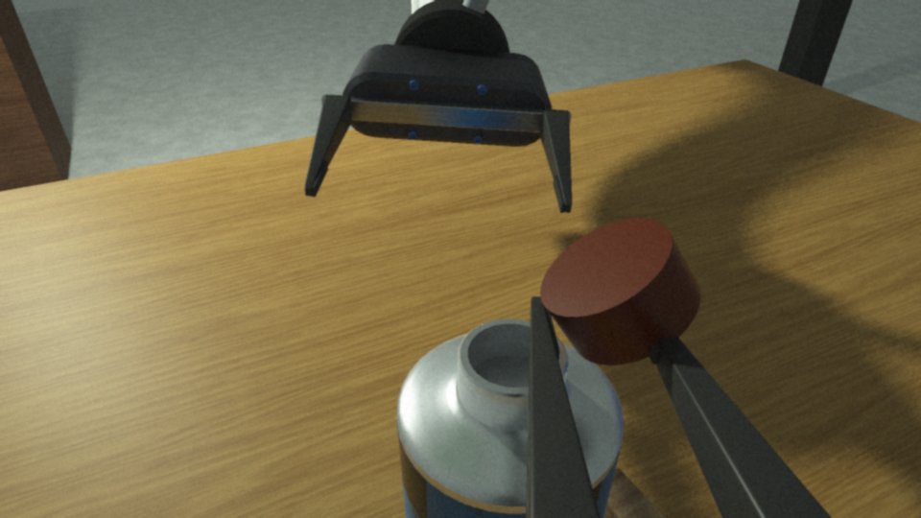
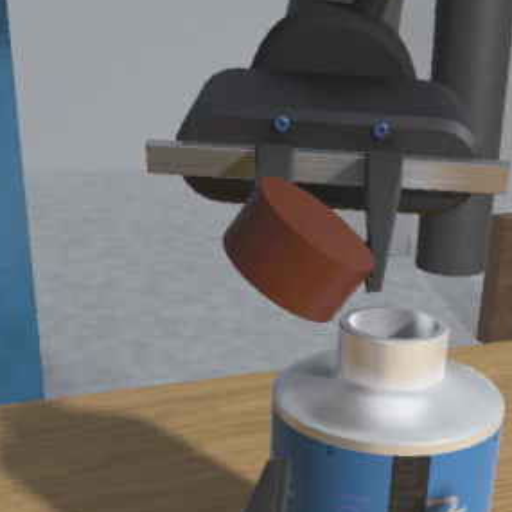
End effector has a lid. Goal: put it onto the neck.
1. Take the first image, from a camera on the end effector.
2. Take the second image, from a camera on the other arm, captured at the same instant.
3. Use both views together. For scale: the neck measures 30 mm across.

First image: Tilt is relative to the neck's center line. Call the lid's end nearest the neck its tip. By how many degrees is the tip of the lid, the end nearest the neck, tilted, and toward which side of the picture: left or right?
33.8° to the right

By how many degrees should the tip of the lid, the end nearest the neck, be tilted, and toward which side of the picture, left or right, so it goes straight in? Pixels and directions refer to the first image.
33.8° to the left

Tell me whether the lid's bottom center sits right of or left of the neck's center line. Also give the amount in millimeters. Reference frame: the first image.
Right, 30 mm

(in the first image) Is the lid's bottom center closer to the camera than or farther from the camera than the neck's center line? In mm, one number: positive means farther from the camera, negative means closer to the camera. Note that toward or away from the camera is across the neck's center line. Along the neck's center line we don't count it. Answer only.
10

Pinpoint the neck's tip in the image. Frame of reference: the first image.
(512, 353)

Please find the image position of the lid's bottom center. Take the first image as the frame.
(633, 313)

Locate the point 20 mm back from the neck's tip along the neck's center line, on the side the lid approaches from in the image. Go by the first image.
(516, 296)

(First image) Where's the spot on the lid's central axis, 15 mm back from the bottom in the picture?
(607, 272)

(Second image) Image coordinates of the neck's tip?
(394, 322)

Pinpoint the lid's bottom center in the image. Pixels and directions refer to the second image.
(279, 276)

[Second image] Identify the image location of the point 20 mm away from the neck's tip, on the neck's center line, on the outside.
(400, 250)

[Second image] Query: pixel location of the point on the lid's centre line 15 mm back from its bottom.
(313, 231)

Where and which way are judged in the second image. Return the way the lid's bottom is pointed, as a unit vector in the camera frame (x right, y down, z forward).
[-0.60, 0.69, 0.40]

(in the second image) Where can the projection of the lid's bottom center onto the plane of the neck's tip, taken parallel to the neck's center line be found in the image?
(278, 319)

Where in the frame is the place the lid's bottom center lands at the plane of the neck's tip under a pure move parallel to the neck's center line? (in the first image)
(626, 347)
